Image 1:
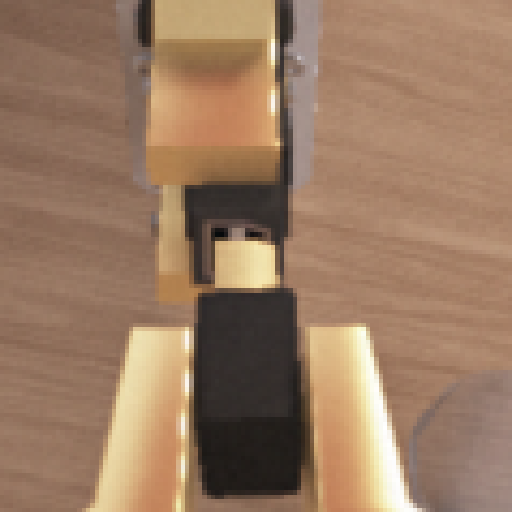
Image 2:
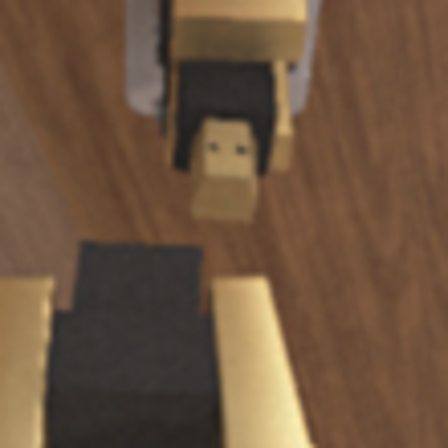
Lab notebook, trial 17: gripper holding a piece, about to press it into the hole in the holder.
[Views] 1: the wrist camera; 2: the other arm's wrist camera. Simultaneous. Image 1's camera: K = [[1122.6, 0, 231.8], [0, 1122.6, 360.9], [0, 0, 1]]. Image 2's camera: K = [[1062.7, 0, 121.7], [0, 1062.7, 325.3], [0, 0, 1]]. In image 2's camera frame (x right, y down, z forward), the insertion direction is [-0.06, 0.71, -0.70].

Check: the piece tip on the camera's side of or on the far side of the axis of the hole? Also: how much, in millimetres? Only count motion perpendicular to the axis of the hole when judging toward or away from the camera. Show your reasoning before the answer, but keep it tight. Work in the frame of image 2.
Image 2: tip at (224, 198), hole at (140, 283)
Image 1: tip at (247, 264), hole at (237, 249)
Let g be the gap along the axis, d the offset away from image 2's camera, and s the offset to the right in image 2
s ≈ 9.9 mm
In image 2 it looks 11.6 mm out along the axis: 0.68 g - 0.73 d + 0.04 s = 11.6
In image 1 it looks 1.2 mm across the axis (right is positive): -1.0 d + 0.01 s = 1.2
Solving: g = 15.3 mm, d = -1.1 mm
Final answer: Camera's side, 1.1 mm
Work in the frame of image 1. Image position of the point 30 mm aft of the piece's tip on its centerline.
(249, 441)
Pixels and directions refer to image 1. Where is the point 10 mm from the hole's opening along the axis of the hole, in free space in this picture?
(237, 295)
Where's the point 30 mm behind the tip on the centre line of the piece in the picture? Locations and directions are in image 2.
(223, 71)
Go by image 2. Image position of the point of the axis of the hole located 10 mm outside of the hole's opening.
(144, 229)
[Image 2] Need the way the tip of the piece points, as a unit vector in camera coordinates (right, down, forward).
[-0.06, 0.71, -0.70]
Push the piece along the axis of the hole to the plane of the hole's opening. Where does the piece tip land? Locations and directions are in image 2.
(224, 279)
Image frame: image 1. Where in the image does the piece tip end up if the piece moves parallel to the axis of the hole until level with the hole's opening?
(246, 193)
